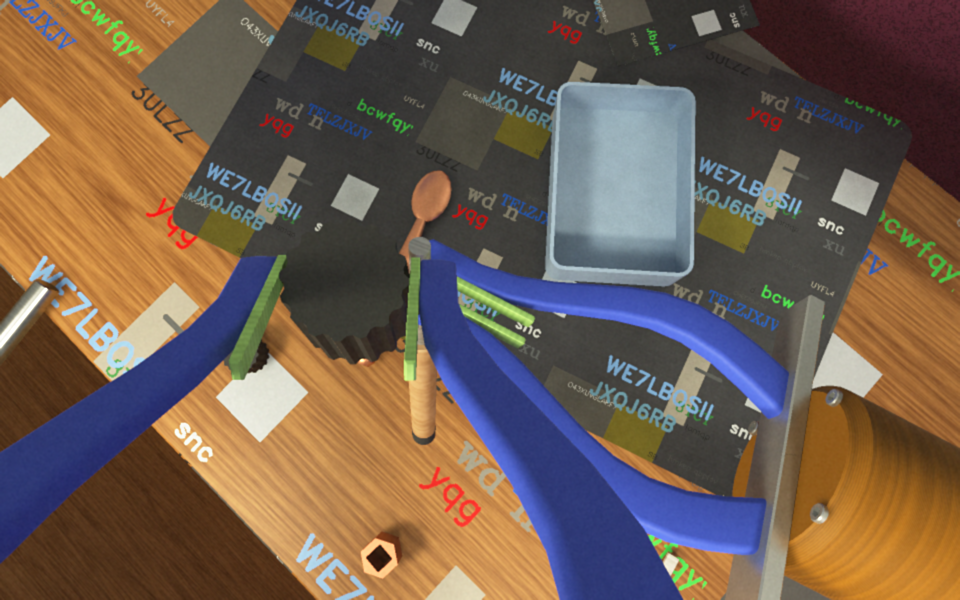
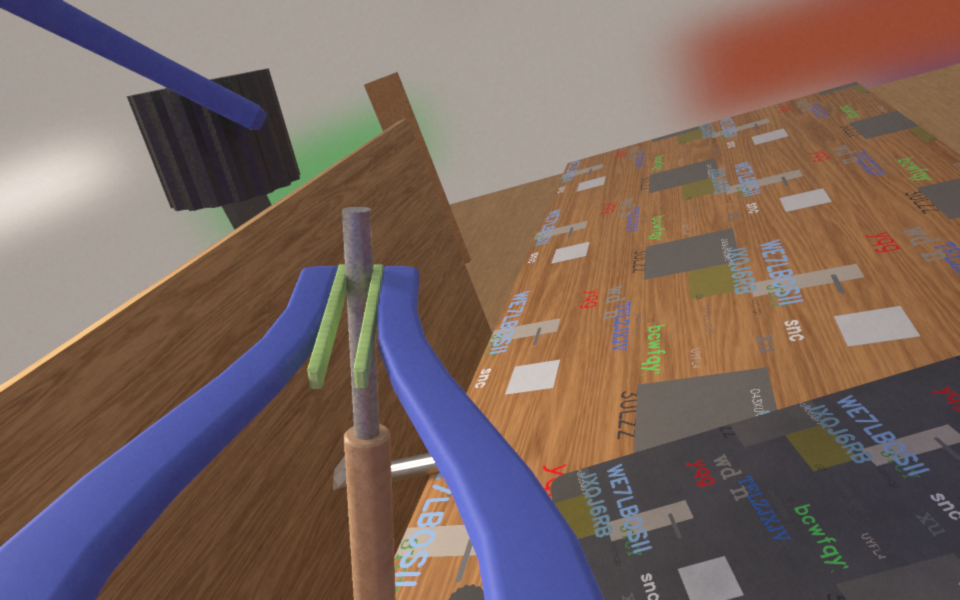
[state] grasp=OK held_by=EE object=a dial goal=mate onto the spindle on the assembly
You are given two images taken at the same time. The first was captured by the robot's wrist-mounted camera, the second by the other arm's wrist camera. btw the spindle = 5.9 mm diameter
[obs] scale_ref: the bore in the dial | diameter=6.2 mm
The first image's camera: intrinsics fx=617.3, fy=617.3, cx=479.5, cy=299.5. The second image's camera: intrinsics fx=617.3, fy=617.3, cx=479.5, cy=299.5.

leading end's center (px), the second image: x=237, y=190

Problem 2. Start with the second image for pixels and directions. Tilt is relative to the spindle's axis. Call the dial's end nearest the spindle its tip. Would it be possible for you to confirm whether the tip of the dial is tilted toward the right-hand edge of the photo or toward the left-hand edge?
It is tilted toward the right-hand edge.

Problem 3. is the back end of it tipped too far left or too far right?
left
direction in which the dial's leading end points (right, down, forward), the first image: [-0.06, 0.31, 0.95]
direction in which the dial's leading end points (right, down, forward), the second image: [0.18, 0.90, 0.41]
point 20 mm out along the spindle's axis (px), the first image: x=418, y=197
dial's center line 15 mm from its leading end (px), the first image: x=349, y=289
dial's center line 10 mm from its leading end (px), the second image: x=221, y=143

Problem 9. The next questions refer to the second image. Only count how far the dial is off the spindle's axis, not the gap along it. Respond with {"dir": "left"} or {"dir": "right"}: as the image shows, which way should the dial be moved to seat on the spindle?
{"dir": "right"}
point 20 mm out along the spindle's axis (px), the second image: x=351, y=109
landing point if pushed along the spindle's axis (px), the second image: x=239, y=204
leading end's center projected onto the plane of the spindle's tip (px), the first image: x=359, y=315

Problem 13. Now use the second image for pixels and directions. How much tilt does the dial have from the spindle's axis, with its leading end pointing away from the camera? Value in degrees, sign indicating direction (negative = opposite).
1
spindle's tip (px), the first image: x=419, y=245

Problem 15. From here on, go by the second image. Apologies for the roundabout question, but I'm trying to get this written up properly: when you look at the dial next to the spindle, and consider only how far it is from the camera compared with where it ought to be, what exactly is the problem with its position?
It's too far from the camera
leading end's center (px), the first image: x=358, y=309
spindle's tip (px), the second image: x=356, y=209

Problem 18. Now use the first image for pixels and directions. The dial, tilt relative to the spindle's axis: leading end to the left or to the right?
right

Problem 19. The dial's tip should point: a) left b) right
a
